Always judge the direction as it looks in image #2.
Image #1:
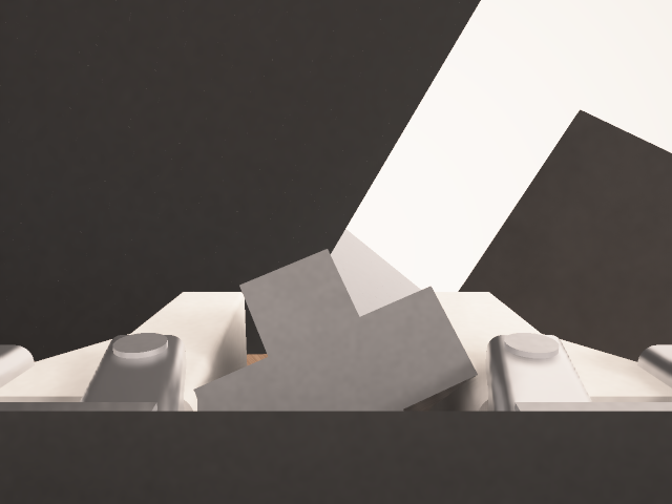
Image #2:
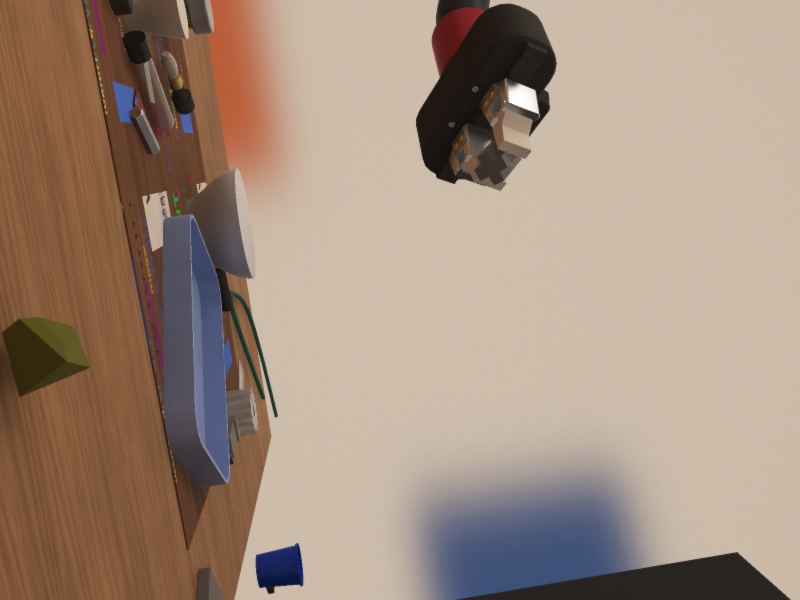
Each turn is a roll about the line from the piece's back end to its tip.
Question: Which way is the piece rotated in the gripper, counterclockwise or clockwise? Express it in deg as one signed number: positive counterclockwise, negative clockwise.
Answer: -24
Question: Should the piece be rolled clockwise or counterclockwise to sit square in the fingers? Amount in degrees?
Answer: counterclockwise, 24 degrees
